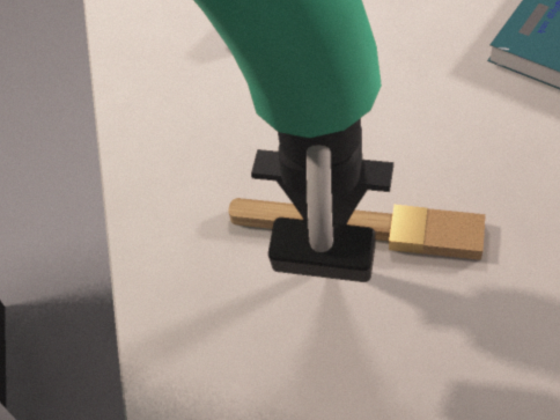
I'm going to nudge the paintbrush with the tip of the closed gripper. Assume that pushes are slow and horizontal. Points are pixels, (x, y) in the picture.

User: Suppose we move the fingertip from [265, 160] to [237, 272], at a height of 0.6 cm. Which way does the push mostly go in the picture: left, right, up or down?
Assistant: down

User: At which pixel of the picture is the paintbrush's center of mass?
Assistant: [374, 225]

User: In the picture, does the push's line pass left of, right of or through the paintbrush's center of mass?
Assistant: Left of it

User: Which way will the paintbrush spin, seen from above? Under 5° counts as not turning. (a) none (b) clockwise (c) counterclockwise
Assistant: c
